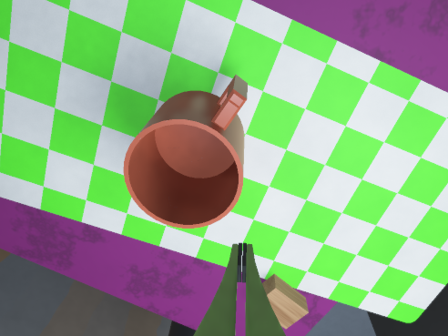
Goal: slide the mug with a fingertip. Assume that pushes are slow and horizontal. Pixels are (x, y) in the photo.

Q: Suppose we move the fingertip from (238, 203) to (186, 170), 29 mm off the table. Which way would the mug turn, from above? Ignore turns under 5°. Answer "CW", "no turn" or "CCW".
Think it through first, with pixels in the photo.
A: In the photo, it goes mostly left.
The center of mass is at (197, 147). Projected to the push's height, it's at (198, 143).
The push's line passes below the center of mass.
Pushing left, below the center of mass, turns it clockwise.
Answer: CW
